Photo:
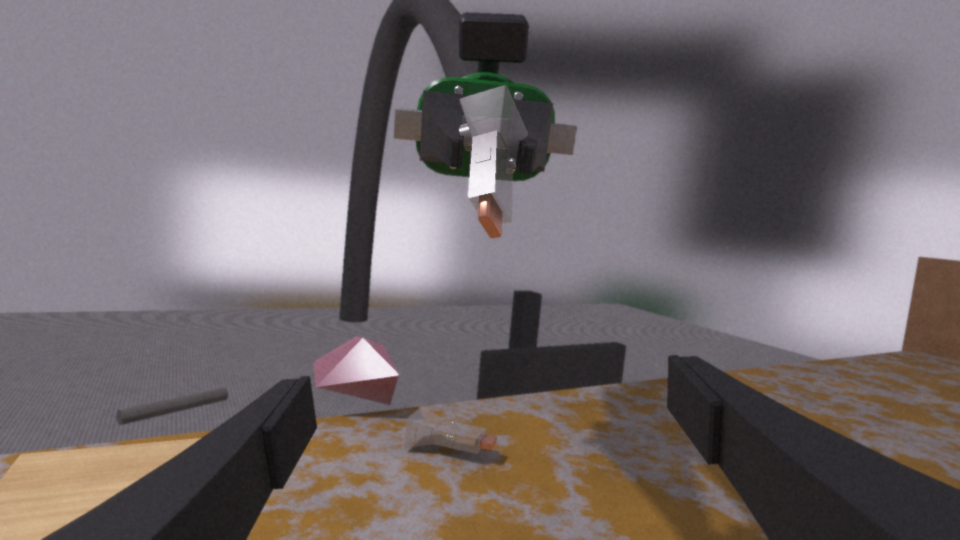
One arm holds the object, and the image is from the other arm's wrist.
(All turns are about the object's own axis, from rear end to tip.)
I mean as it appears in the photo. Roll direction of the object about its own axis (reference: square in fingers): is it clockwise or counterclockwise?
Counterclockwise

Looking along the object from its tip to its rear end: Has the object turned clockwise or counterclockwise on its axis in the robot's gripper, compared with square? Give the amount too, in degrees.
Counterclockwise, 27°

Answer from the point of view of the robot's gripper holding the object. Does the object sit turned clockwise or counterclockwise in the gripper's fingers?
Clockwise
